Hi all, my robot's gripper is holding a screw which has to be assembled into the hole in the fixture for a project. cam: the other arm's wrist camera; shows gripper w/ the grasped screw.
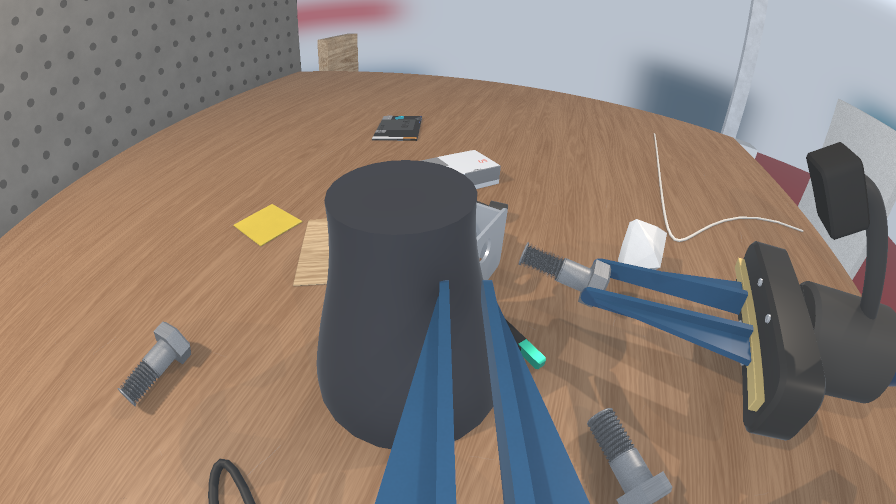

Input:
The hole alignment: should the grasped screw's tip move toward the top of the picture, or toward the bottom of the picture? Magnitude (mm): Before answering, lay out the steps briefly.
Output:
Tip at (522, 253), hole at (485, 250)
Gap along the axis ≈ 23.6 mm
Pushed straight in, it lands at (488, 241)
Its miss has a component of 10.4 px toward the top of the picture
Scale that way ≈ 1.56 px/mm
Offset = 10.4 / 1.56 = 6.7 mm
Answer: 6.7 mm down

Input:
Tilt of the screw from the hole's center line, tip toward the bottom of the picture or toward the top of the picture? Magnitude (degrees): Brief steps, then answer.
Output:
Tip at (522, 253)
50 mm back along its center line: (596, 284)
If it were straight, that would be at (598, 280)
The difference has a component of 4.4 px toward the bottom of the picture
At about 1.65 px/mm, that's 4.4 / 1.65 = 2.7 mm
Its back end leans asin(2.7 / 50) = 3° that way, so its tip points toward the top of the picture
Answer: 3° up

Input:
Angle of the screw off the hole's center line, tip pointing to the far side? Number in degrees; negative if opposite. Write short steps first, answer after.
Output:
If it were straight, the screw would be seen about 79° from end-on
It's seen about 87° from end-on
Its back end leans 87 - 79 = 8° to the far side, so its tip points to the near side
Answer: -8
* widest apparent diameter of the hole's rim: 26 px
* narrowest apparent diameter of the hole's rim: 8 px
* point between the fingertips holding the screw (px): (587, 278)
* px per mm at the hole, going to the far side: 0.5
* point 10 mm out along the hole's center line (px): (499, 256)
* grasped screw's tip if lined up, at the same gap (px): (519, 263)
